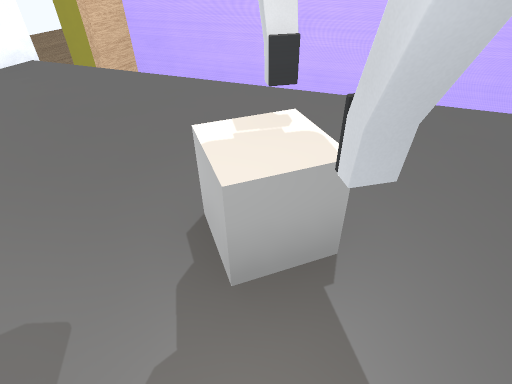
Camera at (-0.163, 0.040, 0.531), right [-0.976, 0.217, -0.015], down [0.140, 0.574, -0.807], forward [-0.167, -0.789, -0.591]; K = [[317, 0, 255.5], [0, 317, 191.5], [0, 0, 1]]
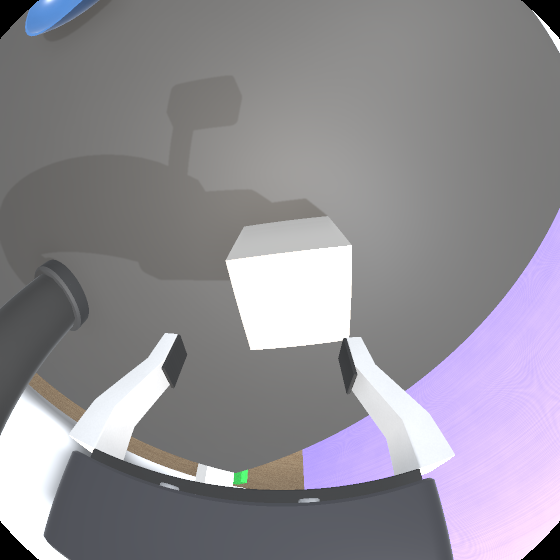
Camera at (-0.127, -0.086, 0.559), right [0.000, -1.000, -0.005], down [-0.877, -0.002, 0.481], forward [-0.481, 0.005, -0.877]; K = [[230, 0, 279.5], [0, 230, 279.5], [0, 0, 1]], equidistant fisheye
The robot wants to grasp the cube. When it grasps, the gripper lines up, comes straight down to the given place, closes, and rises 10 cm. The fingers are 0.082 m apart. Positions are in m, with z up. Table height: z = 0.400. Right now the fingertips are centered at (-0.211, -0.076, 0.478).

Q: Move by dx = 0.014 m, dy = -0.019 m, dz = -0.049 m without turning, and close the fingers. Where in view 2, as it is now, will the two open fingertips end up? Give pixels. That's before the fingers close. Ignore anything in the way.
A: (230, 278) and (354, 279)

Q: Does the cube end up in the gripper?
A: Yes.

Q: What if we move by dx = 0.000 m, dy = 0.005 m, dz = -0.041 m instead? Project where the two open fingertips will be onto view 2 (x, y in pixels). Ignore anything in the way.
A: (197, 302) and (320, 303)

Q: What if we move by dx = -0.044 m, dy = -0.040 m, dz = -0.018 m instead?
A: (264, 374) and (377, 369)

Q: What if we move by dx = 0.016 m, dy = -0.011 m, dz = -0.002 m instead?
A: (198, 319) and (366, 320)

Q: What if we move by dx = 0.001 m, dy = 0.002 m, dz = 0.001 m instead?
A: (179, 343) and (336, 347)

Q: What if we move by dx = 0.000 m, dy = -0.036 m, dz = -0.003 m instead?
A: (251, 344) and (399, 339)

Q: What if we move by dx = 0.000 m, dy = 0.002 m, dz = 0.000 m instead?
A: (181, 344) and (337, 348)

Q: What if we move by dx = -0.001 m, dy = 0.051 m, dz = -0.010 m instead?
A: (121, 328) and (243, 337)

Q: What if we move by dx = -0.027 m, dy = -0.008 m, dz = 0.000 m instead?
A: (208, 377) and (345, 378)
